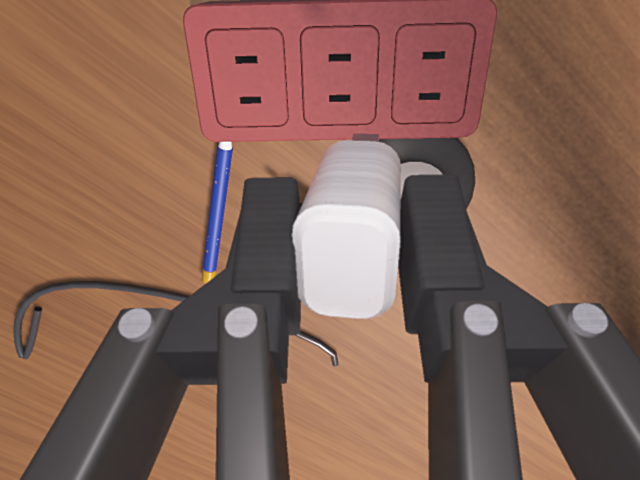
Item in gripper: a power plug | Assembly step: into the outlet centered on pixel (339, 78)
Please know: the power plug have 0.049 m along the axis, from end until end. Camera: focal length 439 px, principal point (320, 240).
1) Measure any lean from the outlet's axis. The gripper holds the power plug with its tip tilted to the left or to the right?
The tip is tilted to the right.

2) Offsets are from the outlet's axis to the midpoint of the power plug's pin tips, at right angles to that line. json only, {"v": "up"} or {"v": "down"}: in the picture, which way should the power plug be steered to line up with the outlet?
{"v": "up"}

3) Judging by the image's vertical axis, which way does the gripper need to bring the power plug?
Up

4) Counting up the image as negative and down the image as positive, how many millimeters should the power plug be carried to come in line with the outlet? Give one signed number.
-12 mm

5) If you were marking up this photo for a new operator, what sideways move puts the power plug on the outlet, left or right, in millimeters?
Left, 6 mm

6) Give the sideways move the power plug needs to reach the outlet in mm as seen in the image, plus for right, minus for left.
-6 mm

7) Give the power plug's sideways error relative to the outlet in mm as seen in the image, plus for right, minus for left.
+6 mm
